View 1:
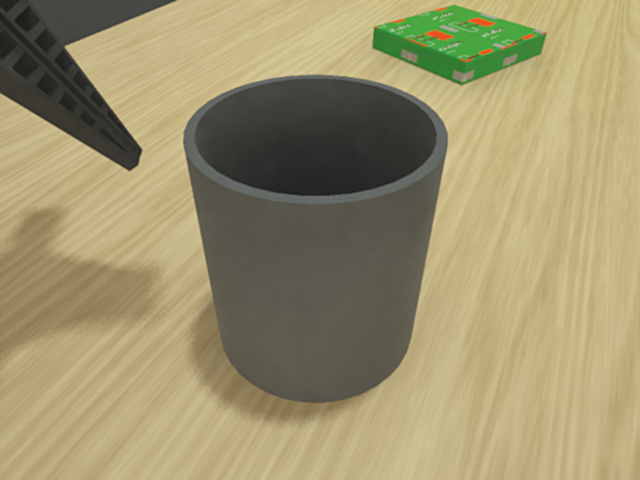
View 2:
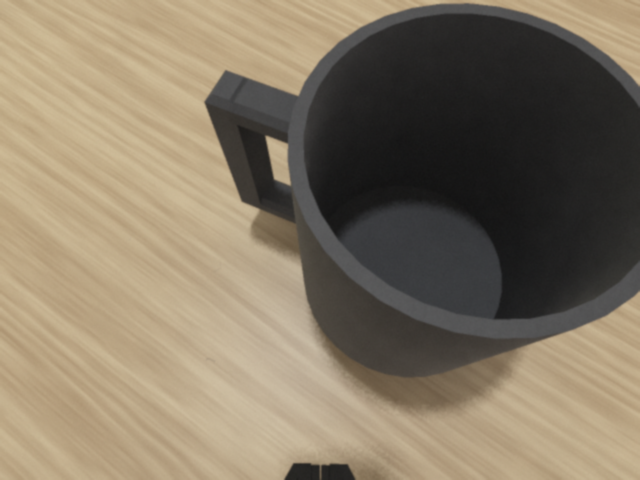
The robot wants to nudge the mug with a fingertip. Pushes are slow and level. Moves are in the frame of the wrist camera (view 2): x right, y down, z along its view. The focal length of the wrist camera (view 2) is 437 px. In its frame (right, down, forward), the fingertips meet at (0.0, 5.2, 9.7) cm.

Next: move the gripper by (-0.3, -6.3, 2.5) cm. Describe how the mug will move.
It slides, and turns clockwise by about 25° (seen from above).

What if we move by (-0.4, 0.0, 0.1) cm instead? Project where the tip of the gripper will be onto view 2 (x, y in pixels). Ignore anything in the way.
(302, 470)

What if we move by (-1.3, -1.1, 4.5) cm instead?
(281, 365)
